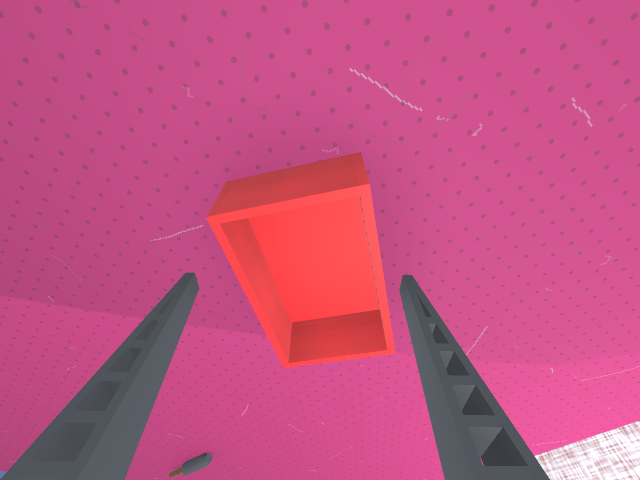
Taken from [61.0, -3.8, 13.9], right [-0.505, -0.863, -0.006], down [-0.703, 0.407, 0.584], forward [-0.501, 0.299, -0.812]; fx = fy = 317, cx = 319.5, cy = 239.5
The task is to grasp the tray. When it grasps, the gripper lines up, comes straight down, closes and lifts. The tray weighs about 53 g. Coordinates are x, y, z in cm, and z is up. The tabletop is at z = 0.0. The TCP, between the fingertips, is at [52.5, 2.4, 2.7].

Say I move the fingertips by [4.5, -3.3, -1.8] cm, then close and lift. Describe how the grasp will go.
It slips out as the fingers close.

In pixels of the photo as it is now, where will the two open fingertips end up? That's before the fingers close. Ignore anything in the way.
[193, 154] and [424, 157]

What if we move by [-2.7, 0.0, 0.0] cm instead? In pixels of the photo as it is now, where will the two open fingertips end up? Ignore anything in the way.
[233, 313] and [420, 315]

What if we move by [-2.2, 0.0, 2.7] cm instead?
[212, 353] and [431, 355]

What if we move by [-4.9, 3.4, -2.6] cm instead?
[223, 320] and [372, 321]
